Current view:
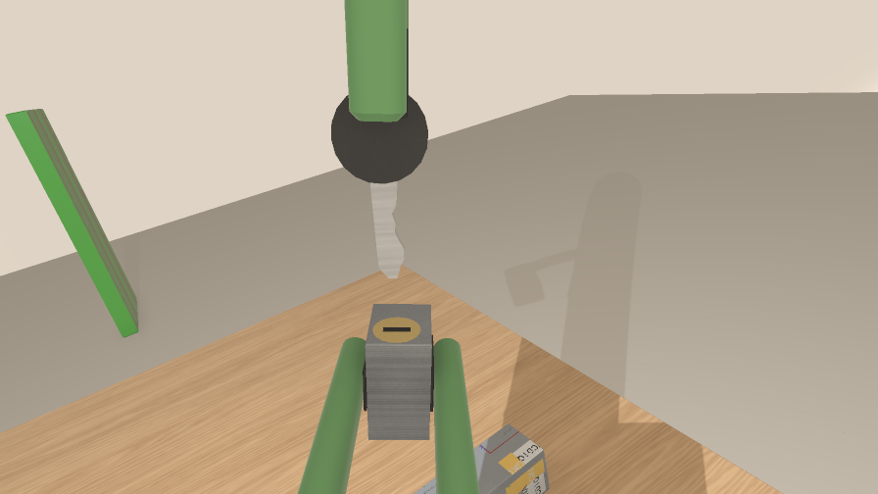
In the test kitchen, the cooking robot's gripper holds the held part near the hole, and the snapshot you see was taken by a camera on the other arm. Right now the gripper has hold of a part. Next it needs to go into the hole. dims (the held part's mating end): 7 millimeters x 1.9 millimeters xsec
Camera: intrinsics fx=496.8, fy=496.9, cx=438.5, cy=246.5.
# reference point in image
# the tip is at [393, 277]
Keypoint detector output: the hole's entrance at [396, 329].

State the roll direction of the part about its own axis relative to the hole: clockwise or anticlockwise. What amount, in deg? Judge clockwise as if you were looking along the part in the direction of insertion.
0°
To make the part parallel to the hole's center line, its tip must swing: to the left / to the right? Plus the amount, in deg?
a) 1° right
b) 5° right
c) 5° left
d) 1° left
c
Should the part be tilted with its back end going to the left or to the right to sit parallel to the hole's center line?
right
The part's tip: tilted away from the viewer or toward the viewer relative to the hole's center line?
toward
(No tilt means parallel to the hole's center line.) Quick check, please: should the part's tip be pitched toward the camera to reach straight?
No
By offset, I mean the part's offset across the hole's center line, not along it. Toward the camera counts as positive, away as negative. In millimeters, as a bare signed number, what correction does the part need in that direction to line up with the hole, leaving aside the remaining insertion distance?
1
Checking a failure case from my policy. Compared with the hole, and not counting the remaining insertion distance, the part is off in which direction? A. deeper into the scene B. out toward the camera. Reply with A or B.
A
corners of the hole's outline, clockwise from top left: [383, 327], [410, 327], [410, 332], [382, 331]
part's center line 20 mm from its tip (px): [386, 201]
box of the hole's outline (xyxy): [382, 327, 410, 332]
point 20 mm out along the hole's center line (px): [396, 262]
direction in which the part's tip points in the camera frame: [0.06, 0.96, 0.29]
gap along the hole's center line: 15 mm
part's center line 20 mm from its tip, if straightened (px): [392, 203]
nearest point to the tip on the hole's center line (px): [396, 278]
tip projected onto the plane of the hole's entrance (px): [393, 327]
